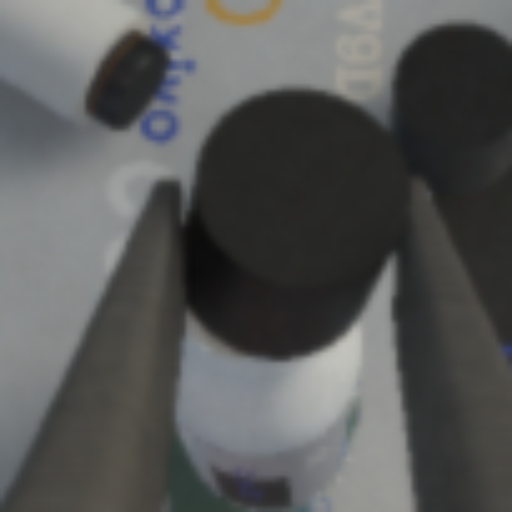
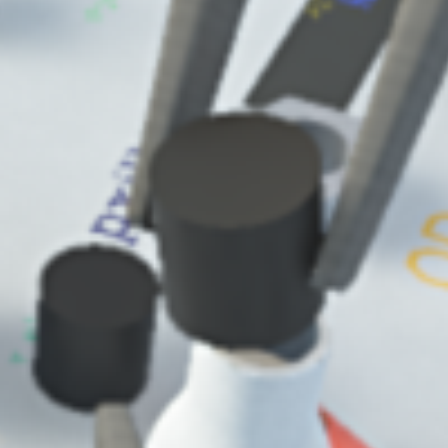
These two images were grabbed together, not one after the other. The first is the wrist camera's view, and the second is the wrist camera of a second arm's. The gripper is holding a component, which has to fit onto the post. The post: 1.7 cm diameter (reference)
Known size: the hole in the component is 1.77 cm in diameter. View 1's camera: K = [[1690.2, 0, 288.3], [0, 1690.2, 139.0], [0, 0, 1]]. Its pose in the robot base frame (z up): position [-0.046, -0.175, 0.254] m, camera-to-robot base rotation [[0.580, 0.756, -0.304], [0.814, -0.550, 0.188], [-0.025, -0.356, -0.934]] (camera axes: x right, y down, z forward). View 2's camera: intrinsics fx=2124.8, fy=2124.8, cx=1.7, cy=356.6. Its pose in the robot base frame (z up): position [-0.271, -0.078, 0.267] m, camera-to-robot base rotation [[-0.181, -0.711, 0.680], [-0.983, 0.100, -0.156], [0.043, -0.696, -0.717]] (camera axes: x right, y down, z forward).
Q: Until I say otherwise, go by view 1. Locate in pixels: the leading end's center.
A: (275, 268)
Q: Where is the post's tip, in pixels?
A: (245, 282)
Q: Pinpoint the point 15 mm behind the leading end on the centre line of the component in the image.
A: (294, 211)
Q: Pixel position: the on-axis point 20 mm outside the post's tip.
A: (235, 224)
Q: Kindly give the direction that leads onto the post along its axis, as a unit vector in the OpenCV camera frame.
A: [0.02, 0.36, 0.93]
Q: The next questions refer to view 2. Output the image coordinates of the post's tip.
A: (265, 327)
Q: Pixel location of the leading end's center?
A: (245, 293)
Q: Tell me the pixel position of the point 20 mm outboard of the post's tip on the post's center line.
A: (287, 209)
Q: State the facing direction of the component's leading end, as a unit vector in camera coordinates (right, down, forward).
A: [0.14, 0.68, 0.72]
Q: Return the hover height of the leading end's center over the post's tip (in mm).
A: 5
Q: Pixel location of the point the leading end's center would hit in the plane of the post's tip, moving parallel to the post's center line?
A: (240, 320)
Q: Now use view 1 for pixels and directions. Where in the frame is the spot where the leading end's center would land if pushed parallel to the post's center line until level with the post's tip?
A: (276, 280)
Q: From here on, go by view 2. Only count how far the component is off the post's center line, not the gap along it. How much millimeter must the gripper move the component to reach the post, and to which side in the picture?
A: 3 mm to the right
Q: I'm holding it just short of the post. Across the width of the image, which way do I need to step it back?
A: To the right.
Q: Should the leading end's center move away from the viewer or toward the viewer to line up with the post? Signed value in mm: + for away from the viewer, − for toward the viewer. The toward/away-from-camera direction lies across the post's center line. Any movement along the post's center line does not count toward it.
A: -1
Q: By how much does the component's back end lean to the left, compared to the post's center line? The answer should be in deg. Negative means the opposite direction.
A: +10
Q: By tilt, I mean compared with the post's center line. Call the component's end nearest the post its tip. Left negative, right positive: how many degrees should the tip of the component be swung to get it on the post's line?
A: -10°
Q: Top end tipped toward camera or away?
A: toward
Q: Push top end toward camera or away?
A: away
